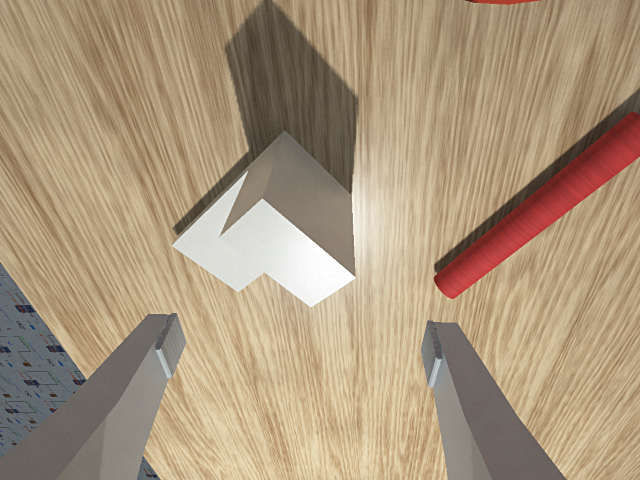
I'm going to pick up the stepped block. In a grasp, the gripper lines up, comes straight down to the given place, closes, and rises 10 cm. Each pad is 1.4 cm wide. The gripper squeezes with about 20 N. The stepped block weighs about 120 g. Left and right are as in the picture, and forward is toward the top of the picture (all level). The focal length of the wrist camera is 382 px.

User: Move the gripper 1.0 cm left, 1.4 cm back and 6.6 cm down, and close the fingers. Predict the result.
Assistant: It's held firmly, and lifts cleanly.

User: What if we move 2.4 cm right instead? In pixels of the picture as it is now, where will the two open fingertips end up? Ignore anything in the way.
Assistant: (255, 330) and (500, 337)
